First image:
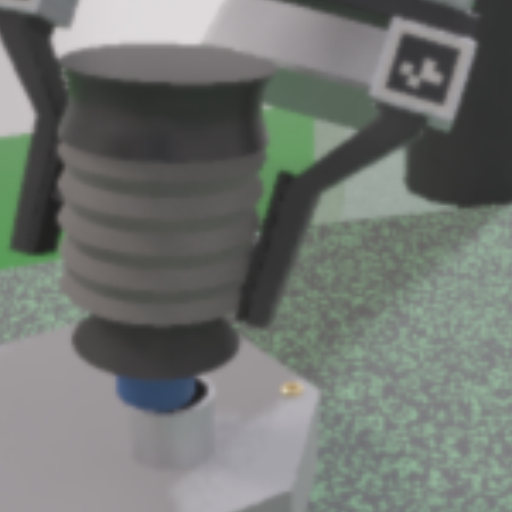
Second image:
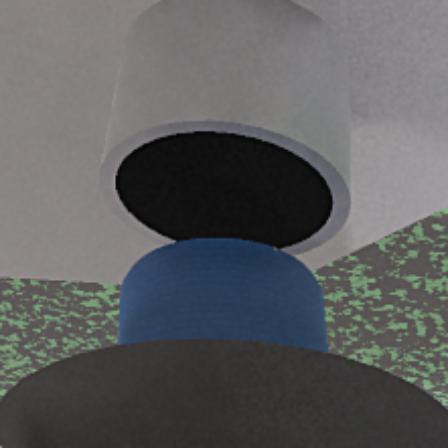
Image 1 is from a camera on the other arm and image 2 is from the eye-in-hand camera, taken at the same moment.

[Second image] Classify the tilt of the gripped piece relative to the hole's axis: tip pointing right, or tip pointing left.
Left
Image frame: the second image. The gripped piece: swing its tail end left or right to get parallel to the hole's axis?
Left
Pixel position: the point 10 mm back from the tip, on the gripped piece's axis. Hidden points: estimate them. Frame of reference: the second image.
[222, 397]
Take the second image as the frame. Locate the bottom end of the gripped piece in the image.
[220, 288]
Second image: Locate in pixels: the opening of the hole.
[222, 196]
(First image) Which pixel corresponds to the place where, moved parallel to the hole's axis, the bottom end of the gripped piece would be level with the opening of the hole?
[156, 408]
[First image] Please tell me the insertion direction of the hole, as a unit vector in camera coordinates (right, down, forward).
[-0.02, 0.86, 0.52]
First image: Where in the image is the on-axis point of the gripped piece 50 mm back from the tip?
[161, 183]
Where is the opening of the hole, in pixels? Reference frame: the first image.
[168, 391]
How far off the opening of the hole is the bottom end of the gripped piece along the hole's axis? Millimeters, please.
5 mm
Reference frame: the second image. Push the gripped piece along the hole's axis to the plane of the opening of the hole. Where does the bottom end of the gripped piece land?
[224, 243]
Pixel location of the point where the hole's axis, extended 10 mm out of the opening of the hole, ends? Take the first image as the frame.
[166, 354]
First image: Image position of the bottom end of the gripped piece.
[154, 391]
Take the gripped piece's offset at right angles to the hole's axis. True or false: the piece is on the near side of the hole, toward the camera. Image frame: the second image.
False
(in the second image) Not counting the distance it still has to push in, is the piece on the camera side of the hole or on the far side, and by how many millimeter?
On the far side, 8 mm.
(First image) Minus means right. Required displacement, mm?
-3 mm
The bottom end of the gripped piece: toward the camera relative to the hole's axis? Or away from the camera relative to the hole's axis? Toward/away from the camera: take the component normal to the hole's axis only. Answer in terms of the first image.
Toward
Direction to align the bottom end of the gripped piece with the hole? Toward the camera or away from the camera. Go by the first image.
Away
